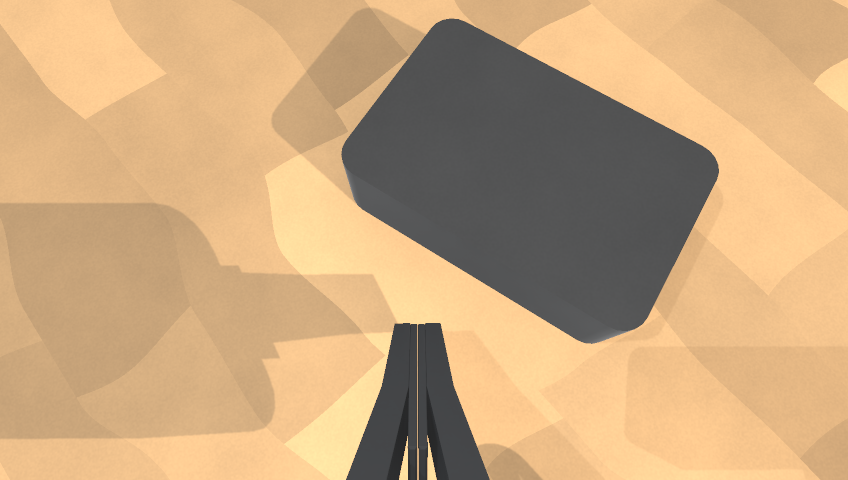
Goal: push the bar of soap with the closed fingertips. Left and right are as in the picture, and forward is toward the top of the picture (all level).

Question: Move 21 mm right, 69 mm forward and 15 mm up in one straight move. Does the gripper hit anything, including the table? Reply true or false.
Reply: true

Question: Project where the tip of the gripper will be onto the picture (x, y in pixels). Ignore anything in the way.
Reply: [491, 89]

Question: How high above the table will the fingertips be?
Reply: 30 mm

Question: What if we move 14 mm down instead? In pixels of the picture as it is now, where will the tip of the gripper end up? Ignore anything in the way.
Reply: [417, 348]

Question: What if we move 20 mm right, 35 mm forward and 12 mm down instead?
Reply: [482, 233]
